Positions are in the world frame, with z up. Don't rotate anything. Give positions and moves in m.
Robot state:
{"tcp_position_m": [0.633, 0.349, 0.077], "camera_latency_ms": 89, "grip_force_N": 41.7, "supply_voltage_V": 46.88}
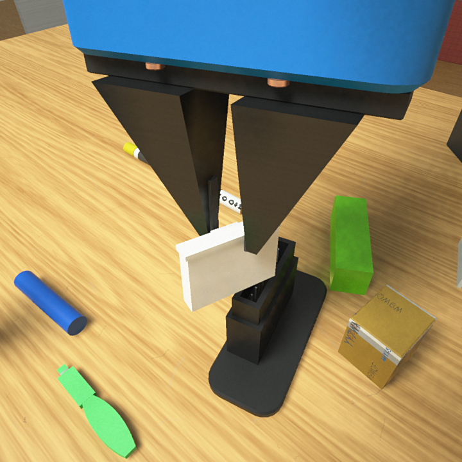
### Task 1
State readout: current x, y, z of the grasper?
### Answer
[0.633, 0.349, 0.077]

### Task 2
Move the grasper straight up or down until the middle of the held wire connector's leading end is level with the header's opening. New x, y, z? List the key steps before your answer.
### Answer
Now at [0.633, 0.349, 0.077]
Move by [0.000, 0.000, -0.010]
x: 0.633 + 0.000 = 0.633
y: 0.349 + 0.000 = 0.349
z: 0.077 - 0.010 = 0.067
=> [0.633, 0.349, 0.067]
